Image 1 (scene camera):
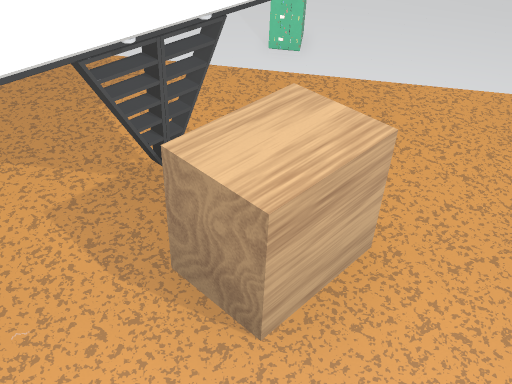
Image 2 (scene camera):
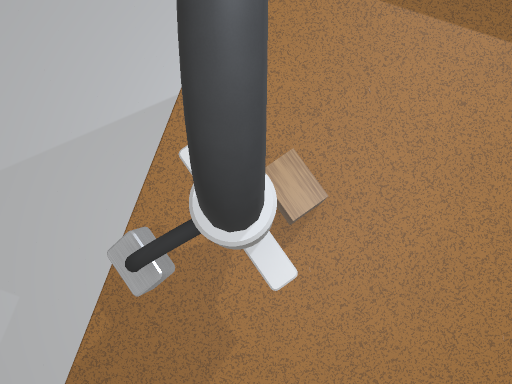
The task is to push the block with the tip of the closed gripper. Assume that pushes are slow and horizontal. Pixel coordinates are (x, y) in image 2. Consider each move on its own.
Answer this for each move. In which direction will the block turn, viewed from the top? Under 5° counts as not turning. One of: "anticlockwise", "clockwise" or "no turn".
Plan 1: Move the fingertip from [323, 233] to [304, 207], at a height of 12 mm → no turn
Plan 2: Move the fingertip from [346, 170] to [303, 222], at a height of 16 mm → clockwise
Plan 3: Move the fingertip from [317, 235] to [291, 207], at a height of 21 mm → clockwise
